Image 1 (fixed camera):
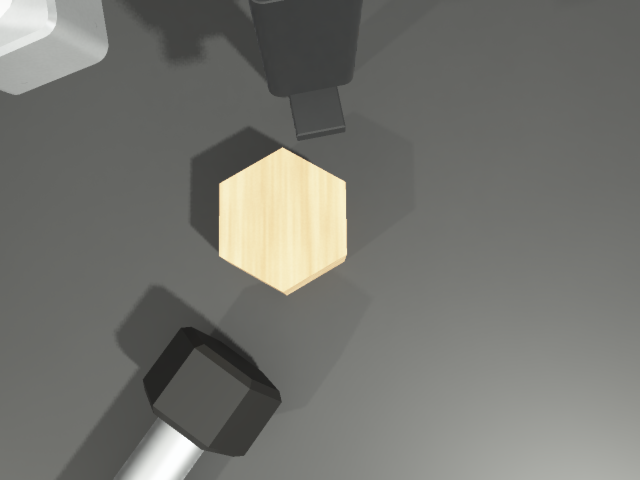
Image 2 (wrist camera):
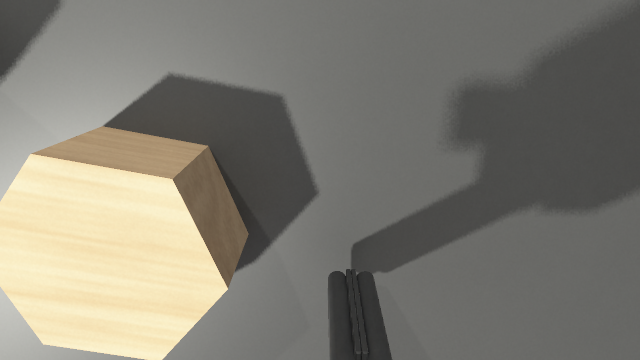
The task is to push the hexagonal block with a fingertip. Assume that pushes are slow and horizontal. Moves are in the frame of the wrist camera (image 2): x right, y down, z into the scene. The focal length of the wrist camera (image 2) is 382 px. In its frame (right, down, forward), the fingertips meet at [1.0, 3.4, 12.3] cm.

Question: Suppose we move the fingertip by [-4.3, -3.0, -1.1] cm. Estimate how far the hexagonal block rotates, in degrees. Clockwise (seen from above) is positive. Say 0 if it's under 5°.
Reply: -14
